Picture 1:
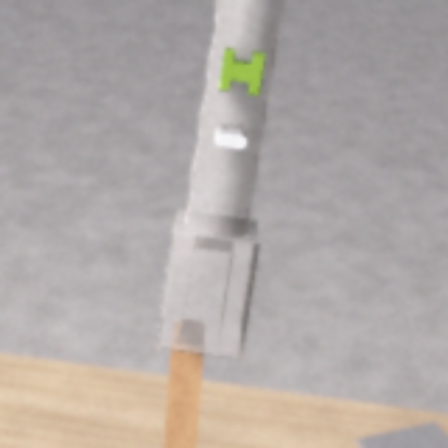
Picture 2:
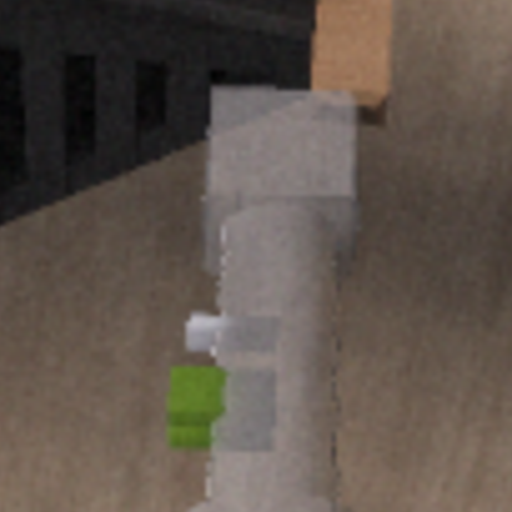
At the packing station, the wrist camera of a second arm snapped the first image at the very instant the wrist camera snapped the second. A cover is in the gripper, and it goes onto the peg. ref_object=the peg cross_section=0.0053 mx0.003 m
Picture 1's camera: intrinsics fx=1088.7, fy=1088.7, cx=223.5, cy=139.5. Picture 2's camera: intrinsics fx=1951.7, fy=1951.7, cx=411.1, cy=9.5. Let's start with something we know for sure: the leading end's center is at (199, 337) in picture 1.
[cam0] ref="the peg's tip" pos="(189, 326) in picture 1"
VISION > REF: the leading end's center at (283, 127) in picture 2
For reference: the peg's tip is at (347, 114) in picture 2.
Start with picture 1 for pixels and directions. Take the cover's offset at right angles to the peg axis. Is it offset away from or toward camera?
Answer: Toward

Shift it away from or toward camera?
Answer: Away

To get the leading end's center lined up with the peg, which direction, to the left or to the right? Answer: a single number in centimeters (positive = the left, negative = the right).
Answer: 0.10

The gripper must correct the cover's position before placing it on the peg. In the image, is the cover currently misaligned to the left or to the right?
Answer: To the right

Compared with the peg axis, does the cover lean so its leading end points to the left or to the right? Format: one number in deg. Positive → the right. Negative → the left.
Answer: -4

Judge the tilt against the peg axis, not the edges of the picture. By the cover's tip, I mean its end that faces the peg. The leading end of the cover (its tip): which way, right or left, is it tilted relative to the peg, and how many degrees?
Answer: Left, 4°

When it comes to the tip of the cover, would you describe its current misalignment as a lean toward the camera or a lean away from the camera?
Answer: Toward

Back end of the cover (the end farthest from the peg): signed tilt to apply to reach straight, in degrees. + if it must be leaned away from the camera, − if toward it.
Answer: -3°
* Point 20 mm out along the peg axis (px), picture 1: (204, 116)
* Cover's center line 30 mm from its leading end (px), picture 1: (250, 4)
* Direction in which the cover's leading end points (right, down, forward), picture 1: [-0.15, 0.98, 0.14]
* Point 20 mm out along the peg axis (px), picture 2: (335, 317)
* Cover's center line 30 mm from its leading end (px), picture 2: (273, 487)
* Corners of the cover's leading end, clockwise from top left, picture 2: (212, 83), (358, 89), (352, 169), (210, 165)
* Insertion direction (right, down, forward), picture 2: [0.01, -0.56, 0.83]
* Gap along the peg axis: 0.06 cm
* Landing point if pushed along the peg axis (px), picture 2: (284, 122)
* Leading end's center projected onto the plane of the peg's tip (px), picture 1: (199, 344)

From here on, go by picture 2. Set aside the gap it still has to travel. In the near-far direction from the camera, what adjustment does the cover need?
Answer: Move it nearer the camera.

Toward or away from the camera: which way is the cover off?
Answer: Away from the camera
